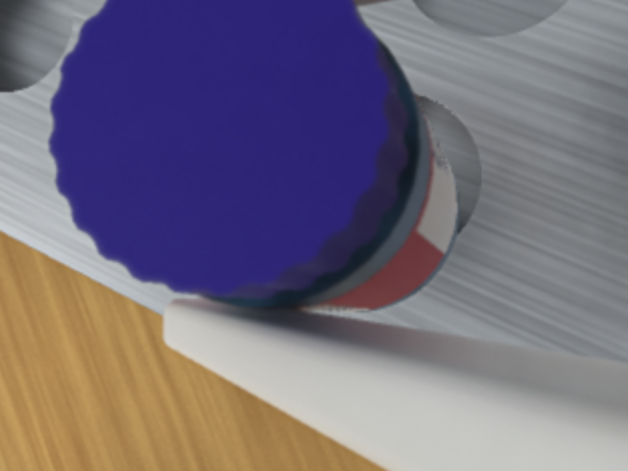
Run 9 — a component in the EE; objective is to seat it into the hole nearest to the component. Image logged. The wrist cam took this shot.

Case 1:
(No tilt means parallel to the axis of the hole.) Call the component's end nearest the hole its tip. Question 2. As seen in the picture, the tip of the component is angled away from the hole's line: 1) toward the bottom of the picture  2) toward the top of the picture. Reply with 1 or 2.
1
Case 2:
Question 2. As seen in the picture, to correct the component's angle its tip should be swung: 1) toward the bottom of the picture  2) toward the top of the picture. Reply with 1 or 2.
2
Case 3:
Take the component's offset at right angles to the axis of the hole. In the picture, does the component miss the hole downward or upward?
It misses downward in the picture.
